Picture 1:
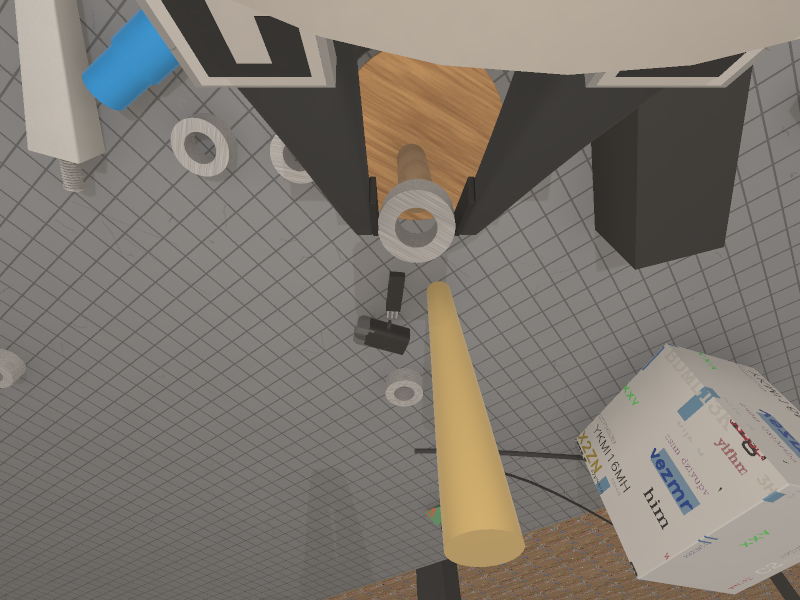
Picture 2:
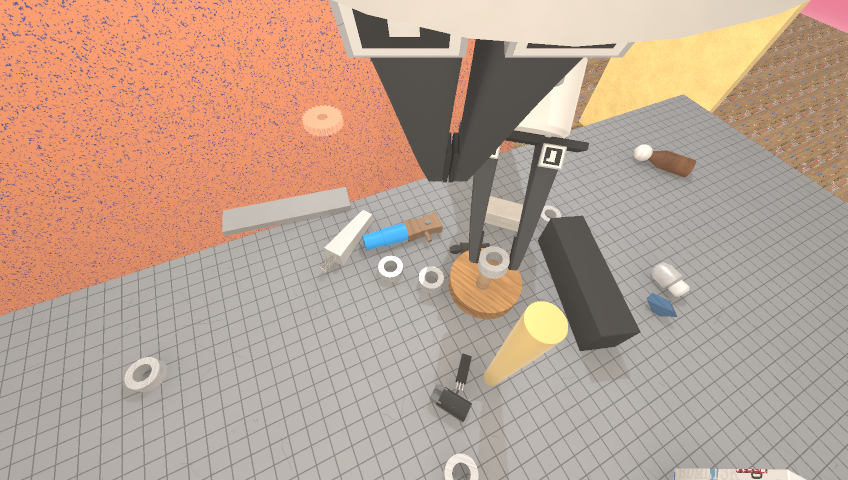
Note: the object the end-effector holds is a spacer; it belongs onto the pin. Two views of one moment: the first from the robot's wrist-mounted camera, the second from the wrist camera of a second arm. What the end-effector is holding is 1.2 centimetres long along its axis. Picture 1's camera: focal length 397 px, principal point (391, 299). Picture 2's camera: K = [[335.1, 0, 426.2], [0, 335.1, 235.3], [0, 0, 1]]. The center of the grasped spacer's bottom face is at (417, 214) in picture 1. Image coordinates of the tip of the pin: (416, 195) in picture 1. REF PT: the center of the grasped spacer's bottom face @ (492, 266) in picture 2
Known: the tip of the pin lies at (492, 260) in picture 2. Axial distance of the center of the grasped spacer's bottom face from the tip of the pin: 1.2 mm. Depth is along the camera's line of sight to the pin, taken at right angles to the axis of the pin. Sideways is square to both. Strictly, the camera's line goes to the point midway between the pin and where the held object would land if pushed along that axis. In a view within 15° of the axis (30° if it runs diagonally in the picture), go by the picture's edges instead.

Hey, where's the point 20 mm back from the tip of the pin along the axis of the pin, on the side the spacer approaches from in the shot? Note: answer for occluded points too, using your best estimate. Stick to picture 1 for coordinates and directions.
(420, 219)
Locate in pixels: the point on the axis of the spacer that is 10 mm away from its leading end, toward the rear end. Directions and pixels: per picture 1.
(416, 226)
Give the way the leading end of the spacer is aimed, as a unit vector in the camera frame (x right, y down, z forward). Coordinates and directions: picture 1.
[0.09, -0.55, 0.83]
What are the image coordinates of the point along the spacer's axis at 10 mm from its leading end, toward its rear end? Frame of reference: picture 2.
(494, 259)
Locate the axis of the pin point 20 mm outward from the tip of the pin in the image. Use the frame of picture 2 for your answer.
(497, 248)
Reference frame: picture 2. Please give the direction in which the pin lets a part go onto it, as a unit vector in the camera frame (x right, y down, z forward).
[-0.05, 0.57, 0.82]
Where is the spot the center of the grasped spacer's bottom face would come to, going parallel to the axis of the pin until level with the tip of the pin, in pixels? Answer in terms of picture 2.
(492, 266)
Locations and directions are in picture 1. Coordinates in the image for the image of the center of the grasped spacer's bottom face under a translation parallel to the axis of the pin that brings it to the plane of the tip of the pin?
(417, 213)
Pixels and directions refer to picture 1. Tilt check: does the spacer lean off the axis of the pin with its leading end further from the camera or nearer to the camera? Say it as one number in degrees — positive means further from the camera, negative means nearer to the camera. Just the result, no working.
2
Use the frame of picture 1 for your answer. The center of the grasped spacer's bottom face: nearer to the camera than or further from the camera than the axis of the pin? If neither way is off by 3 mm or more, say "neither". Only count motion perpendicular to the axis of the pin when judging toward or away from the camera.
Further
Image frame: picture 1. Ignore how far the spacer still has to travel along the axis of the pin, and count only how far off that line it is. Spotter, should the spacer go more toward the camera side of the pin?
Yes
